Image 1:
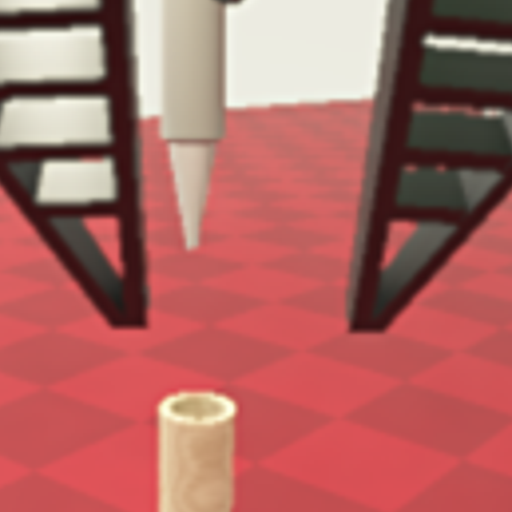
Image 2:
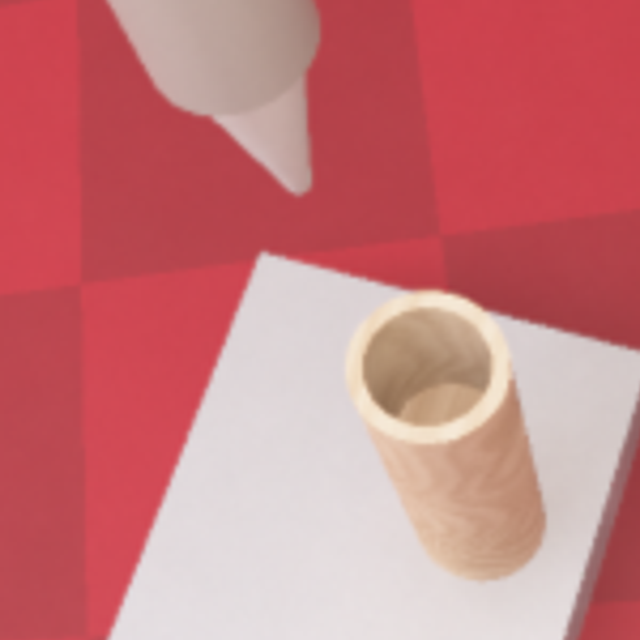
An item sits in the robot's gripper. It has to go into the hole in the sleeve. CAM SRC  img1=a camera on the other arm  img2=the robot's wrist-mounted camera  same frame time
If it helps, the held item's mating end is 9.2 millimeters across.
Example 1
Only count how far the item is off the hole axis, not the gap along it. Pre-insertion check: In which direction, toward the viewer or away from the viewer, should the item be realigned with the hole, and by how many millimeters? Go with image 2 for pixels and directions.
Toward the viewer, 6 mm
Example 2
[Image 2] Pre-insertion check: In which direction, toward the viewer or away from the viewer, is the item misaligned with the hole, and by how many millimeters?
Away from the viewer, 6 mm
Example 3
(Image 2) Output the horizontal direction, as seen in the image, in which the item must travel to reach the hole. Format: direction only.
right
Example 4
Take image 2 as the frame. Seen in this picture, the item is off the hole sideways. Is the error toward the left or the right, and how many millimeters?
Toward the left, 4 mm
